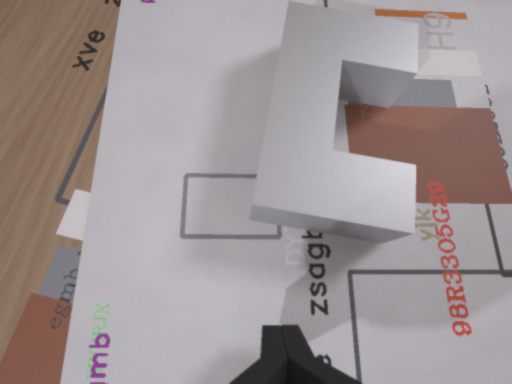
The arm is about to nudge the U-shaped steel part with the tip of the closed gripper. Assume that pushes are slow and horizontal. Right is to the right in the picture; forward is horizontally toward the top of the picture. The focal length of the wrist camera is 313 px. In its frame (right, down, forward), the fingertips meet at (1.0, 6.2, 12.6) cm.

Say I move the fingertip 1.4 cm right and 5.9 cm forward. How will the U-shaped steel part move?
It slides along with almost no turn.

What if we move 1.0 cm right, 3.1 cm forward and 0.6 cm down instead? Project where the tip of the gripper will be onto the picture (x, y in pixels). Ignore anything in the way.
(299, 266)

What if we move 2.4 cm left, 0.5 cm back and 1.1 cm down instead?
(221, 354)
